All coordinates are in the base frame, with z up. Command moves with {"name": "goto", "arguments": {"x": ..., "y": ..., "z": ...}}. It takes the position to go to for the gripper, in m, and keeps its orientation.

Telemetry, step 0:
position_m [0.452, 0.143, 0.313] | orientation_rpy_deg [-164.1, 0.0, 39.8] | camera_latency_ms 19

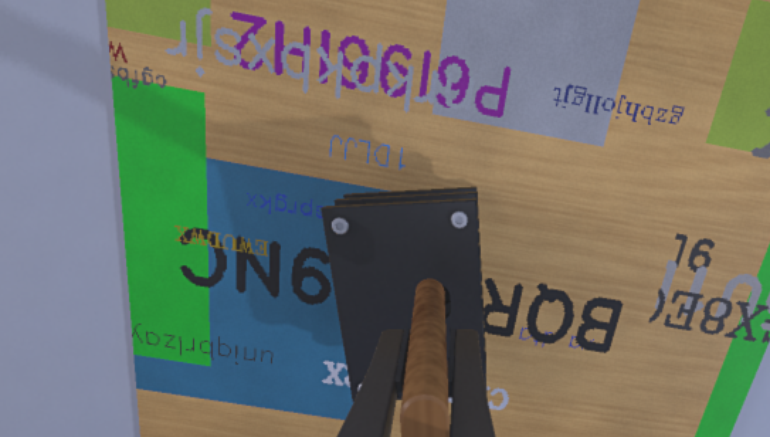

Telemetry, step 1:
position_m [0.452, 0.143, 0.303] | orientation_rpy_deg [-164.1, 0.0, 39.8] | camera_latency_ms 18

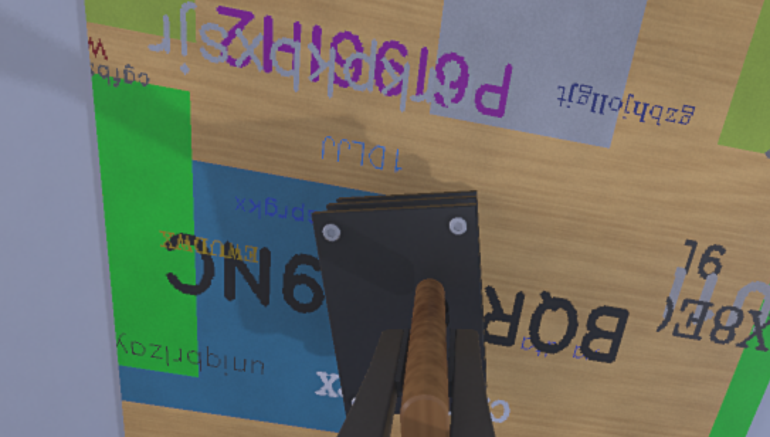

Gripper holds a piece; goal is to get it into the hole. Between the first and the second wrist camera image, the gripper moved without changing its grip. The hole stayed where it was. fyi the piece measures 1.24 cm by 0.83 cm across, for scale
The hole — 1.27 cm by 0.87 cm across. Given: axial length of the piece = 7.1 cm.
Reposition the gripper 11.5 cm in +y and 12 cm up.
{"name": "goto", "arguments": {"x": 0.452, "y": 0.258, "z": 0.423}}
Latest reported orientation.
[-164.1, 0.0, 39.8]
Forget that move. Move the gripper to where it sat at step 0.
{"name": "goto", "arguments": {"x": 0.452, "y": 0.143, "z": 0.313}}
